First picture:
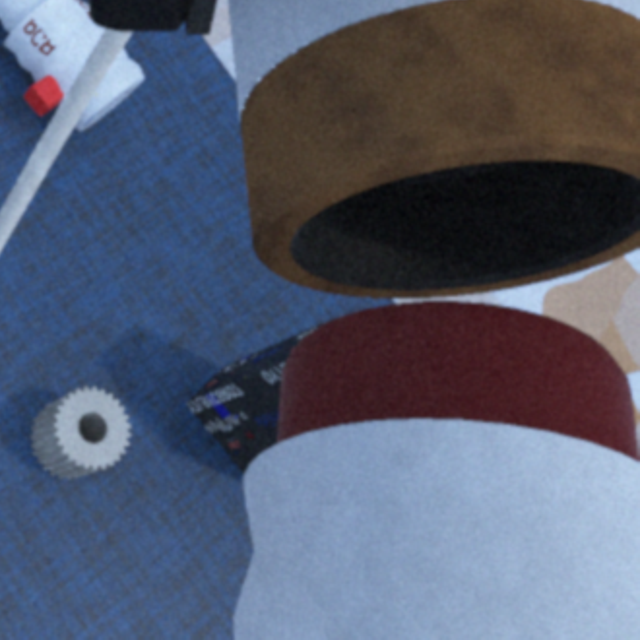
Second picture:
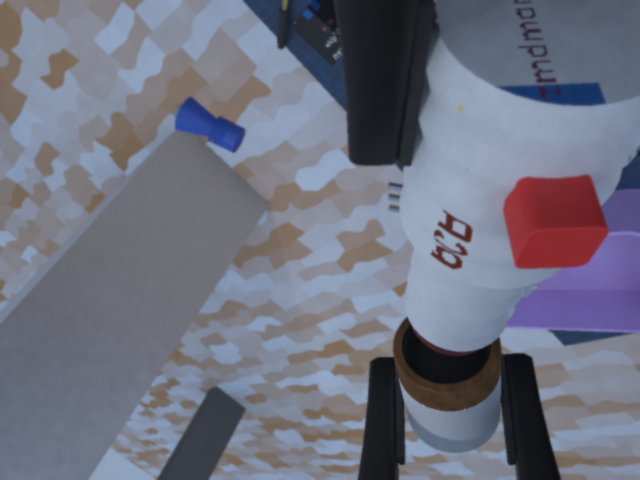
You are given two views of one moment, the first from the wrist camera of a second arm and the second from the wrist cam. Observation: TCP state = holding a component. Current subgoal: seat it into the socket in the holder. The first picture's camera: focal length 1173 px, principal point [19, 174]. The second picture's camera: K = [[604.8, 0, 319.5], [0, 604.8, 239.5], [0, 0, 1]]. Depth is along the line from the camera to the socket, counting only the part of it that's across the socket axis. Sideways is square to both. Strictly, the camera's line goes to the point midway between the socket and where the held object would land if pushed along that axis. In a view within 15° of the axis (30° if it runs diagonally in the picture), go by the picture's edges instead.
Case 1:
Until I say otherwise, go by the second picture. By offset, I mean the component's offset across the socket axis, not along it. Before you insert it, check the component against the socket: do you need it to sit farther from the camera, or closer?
Closer

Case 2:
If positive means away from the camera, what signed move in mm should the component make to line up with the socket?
-2 mm

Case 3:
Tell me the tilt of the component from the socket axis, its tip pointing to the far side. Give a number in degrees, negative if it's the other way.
+10.0

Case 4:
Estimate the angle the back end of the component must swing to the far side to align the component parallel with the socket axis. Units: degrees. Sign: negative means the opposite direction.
+10.0

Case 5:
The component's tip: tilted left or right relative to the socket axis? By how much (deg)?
Left, 10.5 degrees

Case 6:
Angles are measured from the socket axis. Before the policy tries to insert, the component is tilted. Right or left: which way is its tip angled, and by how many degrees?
Left, 10.5 degrees

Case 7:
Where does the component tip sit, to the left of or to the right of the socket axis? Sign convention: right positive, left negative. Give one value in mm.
+2

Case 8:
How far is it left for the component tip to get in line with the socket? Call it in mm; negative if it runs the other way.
+2
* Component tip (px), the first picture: [447, 377]
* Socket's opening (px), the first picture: [465, 234]
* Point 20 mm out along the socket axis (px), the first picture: [534, 613]
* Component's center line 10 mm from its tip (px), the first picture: [452, 559]
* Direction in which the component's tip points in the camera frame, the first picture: [0.18, -0.81, 0.56]
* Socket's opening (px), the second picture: [445, 344]
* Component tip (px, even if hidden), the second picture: [451, 317]
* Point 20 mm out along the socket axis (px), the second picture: [439, 290]
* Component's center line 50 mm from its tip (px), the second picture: [503, 169]
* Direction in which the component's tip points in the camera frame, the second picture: [0.03, 0.53, 0.85]
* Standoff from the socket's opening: 8 mm
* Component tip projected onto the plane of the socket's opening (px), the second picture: [453, 337]
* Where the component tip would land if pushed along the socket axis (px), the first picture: [425, 245]

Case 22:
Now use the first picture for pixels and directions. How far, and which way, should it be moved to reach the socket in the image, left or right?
2 mm right

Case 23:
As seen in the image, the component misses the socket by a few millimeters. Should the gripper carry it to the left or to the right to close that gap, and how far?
To the right, 2 mm
